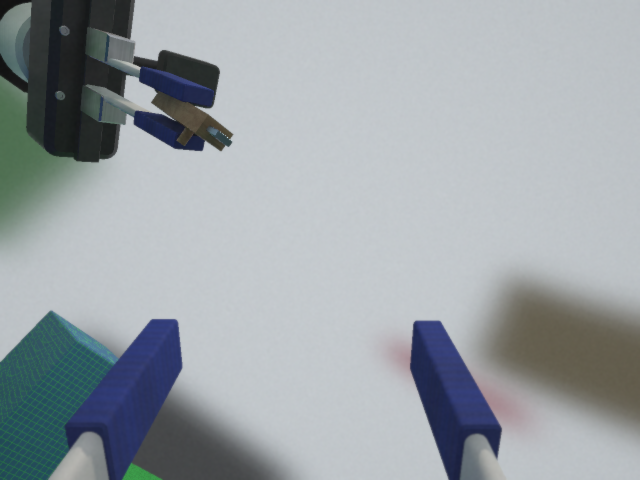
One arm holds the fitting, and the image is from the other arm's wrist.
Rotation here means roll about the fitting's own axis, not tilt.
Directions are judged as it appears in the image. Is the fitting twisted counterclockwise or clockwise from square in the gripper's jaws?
clockwise
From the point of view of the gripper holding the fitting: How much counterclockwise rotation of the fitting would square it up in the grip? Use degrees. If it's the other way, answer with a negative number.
-26
